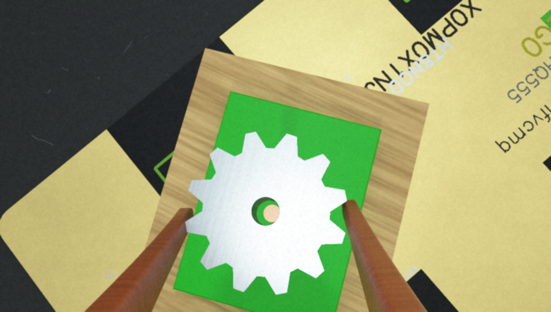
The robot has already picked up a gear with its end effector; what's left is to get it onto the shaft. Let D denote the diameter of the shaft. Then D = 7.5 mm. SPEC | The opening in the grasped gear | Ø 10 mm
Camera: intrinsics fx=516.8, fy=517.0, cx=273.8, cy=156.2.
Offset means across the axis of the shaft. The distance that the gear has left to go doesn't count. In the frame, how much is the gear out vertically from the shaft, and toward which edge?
1 mm, toward the bottom edge

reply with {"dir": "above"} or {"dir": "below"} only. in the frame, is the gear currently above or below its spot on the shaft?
{"dir": "below"}
